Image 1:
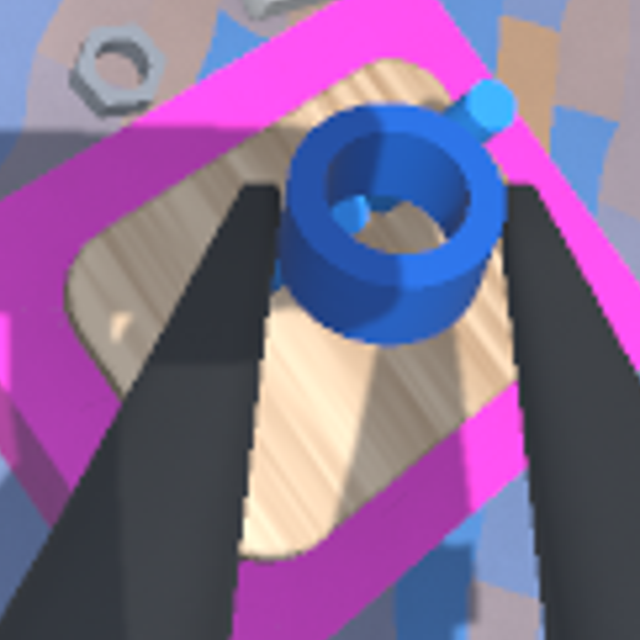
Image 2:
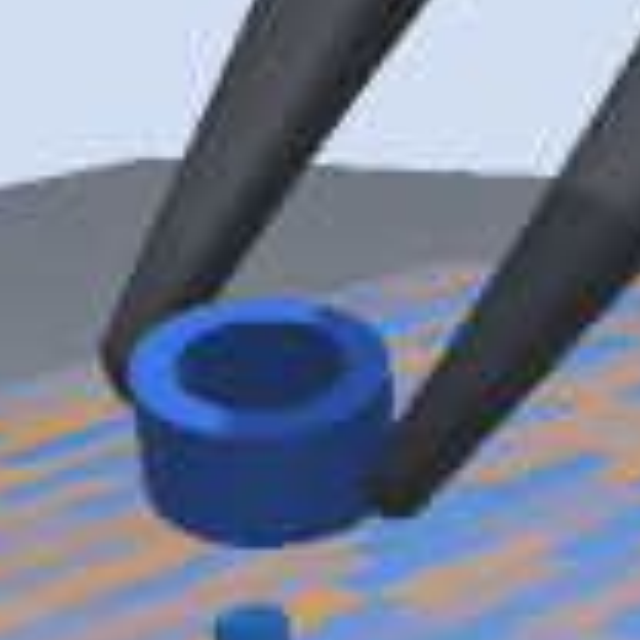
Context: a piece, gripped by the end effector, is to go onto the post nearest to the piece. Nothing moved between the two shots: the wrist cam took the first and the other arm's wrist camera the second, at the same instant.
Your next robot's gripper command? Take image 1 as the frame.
Tilt the piece's rear end 12° to the right and 17° toward the bottom of the picture, pivoting on its leading end. Move the piece 9.7 mm toward the top of the picture. Then push it straight on.
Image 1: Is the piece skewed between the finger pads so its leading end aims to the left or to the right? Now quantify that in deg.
8° left
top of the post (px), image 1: (340, 209)
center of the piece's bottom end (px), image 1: (380, 252)
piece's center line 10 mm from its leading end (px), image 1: (391, 212)
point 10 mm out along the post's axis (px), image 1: (365, 190)
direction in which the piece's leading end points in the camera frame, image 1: [-0.16, 0.62, 0.77]
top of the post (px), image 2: (249, 615)
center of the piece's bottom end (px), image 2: (271, 475)
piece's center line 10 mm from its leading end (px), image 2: (264, 402)
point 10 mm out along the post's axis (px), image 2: (238, 530)
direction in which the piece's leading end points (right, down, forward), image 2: [-0.07, 0.76, 0.65]
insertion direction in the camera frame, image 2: [0.04, 0.93, 0.36]
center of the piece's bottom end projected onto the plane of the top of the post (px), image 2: (285, 589)
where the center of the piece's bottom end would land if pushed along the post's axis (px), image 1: (346, 275)
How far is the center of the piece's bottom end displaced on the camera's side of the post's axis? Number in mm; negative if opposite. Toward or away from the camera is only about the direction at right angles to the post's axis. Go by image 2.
-8.7
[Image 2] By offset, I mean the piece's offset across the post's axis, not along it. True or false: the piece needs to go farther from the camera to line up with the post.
False
